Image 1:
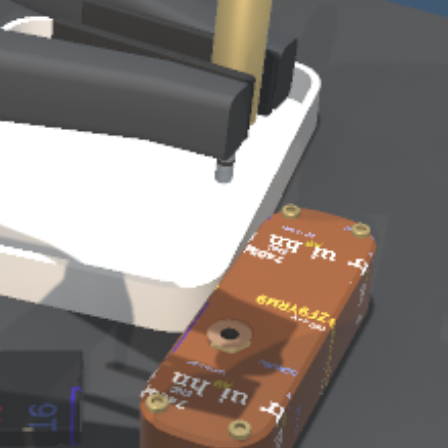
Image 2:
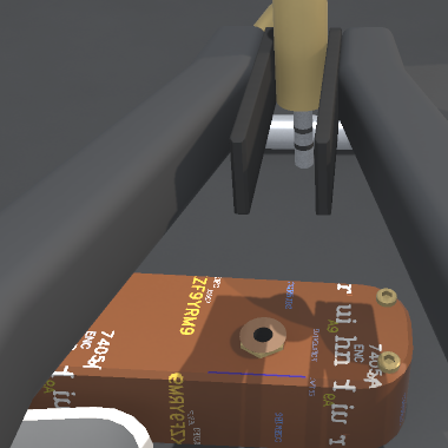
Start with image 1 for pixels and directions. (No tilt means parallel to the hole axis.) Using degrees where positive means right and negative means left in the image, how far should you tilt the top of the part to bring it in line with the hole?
-4°
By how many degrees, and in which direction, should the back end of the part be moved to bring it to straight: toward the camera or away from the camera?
2°, toward the camera
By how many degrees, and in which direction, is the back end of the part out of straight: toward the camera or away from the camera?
2°, away from the camera
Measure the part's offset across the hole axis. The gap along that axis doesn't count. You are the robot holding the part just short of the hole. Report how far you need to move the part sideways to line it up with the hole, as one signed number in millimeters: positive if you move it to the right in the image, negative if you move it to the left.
+2.9 mm
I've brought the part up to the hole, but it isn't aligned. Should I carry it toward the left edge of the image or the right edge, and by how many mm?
The right edge, 2.9 mm
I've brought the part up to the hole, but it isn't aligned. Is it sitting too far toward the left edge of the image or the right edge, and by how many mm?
The left edge, 2.9 mm
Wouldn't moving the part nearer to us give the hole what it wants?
No
